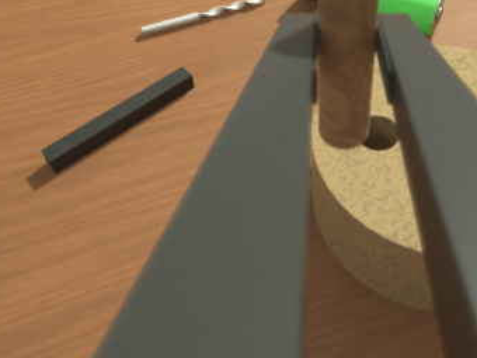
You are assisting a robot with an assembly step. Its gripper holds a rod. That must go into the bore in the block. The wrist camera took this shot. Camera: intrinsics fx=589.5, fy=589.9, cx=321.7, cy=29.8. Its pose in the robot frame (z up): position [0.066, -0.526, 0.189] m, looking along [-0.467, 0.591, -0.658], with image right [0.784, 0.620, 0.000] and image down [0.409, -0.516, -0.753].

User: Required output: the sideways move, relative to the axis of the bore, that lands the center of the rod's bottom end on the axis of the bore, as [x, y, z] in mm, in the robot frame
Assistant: [-7.5, 30.4, 0.0]
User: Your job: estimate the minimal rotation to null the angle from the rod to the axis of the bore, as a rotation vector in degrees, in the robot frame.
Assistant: [1, 1, 0]
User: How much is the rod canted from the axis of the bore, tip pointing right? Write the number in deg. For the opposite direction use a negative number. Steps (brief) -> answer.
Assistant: Tip at (343, 131)
30 mm back along its center line: (346, 44)
If it were straight, that would be at (346, 45)
The difference has a component of 0.4 px left
At about 4.46 px/mm, that's 0.4 / 4.46 = 0.1 mm
Its upper end leans asin(0.1 / 30) = 0° that way
Answer: 0
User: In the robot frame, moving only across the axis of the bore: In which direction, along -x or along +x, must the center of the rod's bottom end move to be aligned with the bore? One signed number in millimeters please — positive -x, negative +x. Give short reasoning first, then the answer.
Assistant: Move right ≈ 9.8 mm, along [0.85, 0.53, 0.00]
Move farther from the camera ≈ 29.7 mm, along [-0.53, 0.85, 0.00]
x: 9.8 × 0.85 + 29.7 × -0.53 = -7.4 mm
Answer: 7.4
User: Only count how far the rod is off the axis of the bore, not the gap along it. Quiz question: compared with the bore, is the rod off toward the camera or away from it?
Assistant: Toward it
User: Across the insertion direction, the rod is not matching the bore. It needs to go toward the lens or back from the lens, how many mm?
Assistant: Back from the lens, 29.7 mm.
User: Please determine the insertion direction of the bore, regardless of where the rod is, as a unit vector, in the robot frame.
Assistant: [0.00, 0.00, -1.00]
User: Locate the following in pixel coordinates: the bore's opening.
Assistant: (377, 132)
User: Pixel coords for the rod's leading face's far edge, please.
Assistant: (345, 115)
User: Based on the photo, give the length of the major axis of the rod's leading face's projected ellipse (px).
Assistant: 44 px
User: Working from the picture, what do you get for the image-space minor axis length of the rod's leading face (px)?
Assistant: 34 px
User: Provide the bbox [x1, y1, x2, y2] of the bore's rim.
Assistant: [355, 115, 399, 150]
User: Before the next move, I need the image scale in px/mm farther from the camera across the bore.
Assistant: 2.4
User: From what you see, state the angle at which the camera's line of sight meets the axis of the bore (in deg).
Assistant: 39°
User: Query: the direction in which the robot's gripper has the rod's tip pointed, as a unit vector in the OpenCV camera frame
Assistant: [0.00, 0.76, 0.65]
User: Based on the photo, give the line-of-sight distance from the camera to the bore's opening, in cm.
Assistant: 20.0 cm
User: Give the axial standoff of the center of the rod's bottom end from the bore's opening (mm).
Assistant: 35.6 mm
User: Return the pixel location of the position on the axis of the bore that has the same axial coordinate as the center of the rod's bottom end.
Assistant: (385, 55)
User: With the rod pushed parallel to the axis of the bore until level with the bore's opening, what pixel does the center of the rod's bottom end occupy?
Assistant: (340, 208)
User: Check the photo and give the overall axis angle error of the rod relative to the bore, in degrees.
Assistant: 1°
